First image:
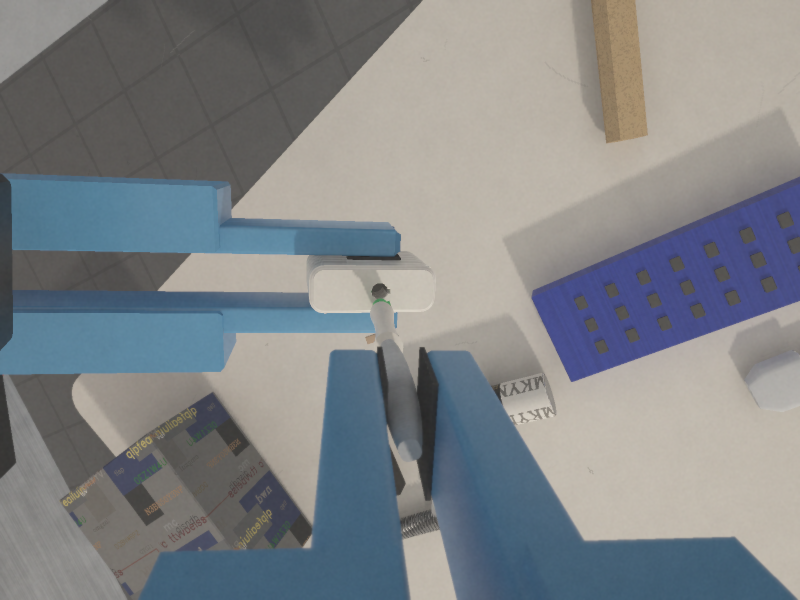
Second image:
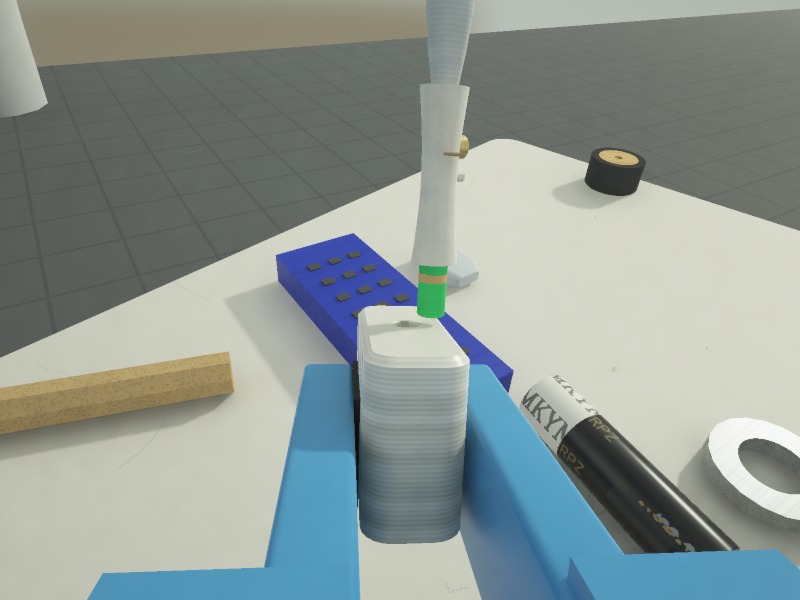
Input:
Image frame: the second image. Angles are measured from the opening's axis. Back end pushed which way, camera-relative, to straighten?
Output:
Away from the camera.

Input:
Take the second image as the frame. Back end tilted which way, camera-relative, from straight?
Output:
Toward the camera.

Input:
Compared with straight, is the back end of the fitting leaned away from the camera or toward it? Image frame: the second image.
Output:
Toward the camera

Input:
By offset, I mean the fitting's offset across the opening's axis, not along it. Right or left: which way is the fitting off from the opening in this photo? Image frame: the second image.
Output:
It's off to the right.

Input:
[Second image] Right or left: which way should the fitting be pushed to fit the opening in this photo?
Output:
It should be pushed to the left.

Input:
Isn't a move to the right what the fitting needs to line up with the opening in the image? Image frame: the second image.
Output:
No
